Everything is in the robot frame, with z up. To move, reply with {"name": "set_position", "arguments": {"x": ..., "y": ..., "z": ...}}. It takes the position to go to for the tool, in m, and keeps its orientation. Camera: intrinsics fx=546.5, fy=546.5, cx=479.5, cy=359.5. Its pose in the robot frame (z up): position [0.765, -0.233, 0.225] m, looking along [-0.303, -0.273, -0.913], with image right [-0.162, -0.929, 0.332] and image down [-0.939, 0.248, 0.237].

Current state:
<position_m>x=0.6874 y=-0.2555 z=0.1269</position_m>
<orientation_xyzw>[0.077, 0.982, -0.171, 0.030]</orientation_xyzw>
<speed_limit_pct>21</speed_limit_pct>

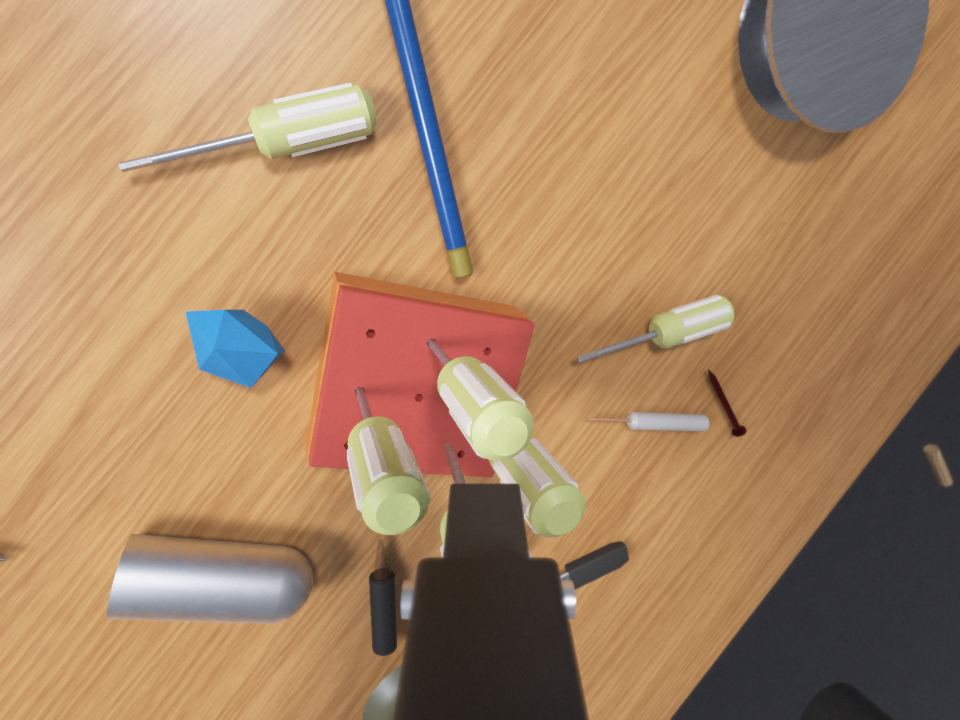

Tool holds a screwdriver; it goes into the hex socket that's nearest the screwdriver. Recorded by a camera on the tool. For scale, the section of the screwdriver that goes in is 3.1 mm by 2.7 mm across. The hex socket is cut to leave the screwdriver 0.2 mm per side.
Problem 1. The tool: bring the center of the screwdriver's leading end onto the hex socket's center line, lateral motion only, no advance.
{"name": "set_position", "arguments": {"x": 0.6866, "y": -0.2555, "z": 0.1268}}
